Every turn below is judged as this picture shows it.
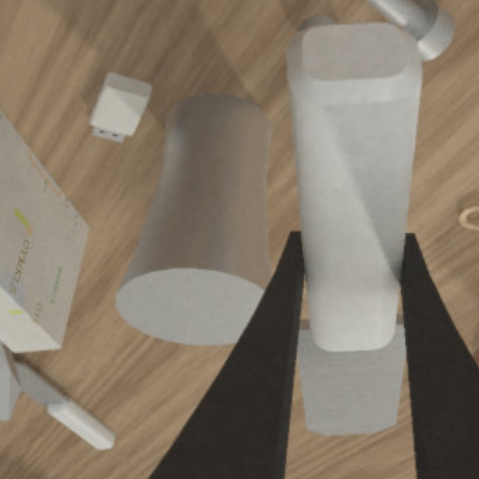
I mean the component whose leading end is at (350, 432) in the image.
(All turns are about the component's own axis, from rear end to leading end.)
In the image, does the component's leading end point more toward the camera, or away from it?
Away

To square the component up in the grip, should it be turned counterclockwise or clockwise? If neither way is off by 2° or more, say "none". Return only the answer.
Clockwise

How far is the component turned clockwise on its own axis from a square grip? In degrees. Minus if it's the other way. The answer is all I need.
-5
